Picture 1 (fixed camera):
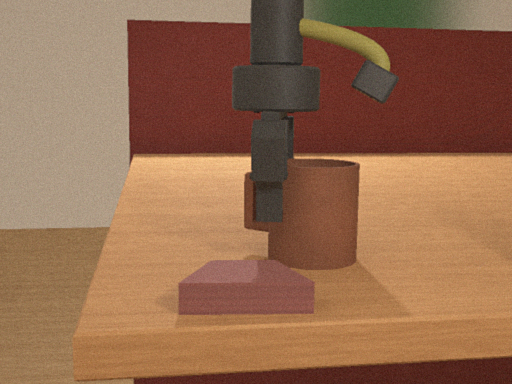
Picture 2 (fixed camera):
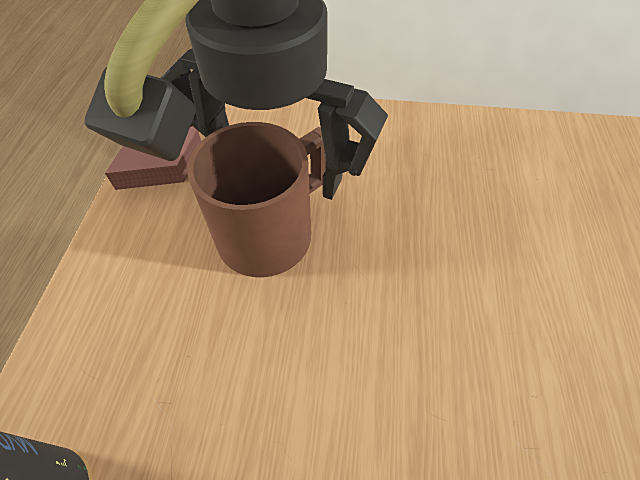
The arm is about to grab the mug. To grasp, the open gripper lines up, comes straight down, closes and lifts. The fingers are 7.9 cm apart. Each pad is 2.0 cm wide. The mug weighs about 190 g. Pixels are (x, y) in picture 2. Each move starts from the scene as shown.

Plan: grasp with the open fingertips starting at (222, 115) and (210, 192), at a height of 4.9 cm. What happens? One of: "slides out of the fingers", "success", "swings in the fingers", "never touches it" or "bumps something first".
bumps something first

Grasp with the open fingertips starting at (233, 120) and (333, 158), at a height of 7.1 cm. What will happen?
It slips out as the fingers close.

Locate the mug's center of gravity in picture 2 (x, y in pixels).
(264, 203)

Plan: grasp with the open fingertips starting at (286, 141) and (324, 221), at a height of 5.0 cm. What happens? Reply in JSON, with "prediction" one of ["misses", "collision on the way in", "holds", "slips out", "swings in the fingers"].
{"prediction": "holds"}

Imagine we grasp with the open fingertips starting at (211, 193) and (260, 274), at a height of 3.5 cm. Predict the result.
A finger hits the mug on the way in.

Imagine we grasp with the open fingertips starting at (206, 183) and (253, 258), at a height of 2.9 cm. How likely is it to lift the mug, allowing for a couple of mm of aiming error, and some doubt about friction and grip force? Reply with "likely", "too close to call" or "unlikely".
too close to call

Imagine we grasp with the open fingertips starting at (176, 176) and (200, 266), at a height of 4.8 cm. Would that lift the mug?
No.

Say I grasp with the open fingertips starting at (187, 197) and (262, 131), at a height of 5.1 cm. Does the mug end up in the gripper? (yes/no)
no

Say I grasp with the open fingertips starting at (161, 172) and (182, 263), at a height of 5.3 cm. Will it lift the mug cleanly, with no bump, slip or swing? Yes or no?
No

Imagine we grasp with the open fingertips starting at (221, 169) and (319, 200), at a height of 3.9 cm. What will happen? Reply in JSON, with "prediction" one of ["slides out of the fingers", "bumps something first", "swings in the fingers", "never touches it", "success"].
{"prediction": "success"}

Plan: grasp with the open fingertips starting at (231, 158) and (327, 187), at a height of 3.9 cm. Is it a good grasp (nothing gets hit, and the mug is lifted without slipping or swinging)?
Yes

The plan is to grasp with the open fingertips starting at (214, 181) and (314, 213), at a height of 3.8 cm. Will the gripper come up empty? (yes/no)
no

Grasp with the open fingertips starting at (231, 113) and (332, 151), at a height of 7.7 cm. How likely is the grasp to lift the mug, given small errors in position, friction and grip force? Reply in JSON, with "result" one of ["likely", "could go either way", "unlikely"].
{"result": "unlikely"}
